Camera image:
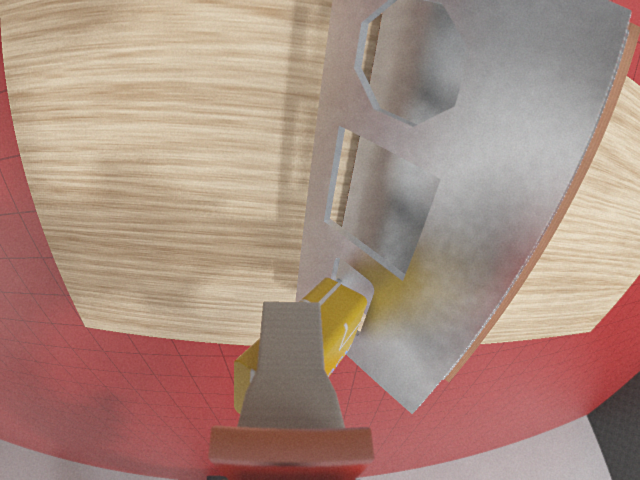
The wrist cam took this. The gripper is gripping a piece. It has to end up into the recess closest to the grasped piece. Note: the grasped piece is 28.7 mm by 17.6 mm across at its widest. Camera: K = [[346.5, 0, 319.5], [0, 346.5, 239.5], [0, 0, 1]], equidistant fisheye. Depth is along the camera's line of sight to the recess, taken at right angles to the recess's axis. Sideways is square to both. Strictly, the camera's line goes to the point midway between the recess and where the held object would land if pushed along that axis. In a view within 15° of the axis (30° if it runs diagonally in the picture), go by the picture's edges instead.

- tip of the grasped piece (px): [337, 315]
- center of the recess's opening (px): [347, 298]
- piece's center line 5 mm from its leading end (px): [330, 323]
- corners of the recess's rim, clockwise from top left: [335, 254], [376, 286], [357, 338], [324, 308]
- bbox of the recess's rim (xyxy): [324, 254, 376, 338]
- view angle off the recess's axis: 56°
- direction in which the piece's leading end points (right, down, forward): [0.50, -0.39, 0.77]
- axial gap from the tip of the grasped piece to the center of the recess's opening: 5.4 mm
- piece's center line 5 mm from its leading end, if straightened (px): [327, 322]
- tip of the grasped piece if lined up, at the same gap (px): [336, 305]
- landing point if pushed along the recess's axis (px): [347, 308]
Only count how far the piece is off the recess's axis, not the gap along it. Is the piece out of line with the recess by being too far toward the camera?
No
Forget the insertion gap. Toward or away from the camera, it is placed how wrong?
Too far away from the camera
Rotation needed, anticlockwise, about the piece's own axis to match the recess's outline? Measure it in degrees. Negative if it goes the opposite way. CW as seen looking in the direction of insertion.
-2
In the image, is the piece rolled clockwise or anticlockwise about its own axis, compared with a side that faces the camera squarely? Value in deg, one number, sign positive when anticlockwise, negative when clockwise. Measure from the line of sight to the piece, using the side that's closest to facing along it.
17
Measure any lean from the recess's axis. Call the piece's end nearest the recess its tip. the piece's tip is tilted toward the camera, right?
no
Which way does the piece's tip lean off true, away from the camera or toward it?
Away
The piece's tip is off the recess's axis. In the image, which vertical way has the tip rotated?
Up
